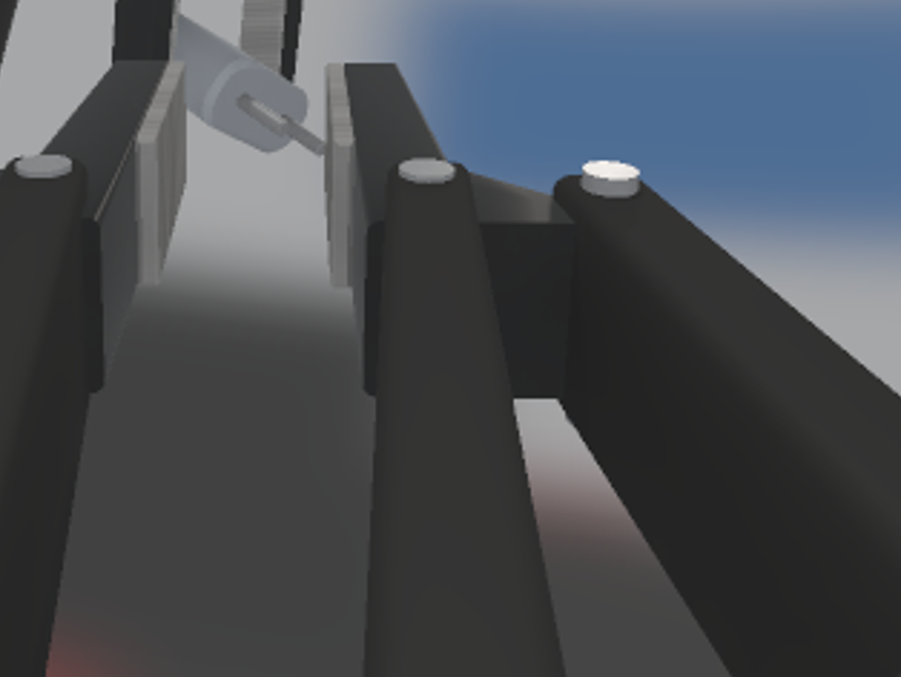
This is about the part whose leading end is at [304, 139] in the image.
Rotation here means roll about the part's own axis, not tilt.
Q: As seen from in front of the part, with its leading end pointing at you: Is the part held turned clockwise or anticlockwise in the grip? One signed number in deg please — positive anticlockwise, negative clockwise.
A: -12
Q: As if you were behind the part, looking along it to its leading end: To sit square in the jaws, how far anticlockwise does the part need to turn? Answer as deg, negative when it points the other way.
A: -12
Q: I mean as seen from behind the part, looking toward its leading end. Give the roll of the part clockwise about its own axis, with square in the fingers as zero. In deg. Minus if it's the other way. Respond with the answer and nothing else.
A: -12
